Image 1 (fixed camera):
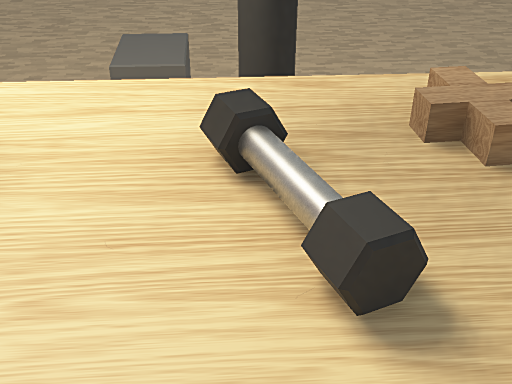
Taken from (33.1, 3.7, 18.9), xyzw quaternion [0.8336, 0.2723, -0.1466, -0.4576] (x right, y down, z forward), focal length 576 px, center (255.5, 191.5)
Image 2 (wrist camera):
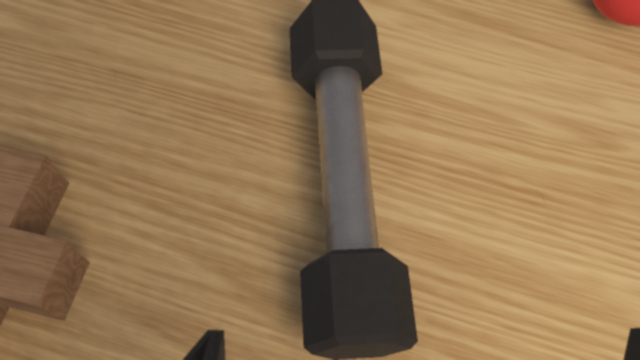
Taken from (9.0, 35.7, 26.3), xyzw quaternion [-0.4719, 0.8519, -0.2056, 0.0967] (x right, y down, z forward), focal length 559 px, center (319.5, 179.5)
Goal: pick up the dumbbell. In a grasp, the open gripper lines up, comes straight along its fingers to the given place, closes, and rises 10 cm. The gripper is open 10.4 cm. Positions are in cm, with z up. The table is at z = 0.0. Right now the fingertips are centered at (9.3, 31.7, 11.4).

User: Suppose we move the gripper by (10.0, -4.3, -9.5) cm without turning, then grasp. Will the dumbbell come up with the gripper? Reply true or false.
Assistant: true

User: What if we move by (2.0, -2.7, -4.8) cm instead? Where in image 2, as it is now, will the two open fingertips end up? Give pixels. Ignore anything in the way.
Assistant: (282, 286) and (568, 285)
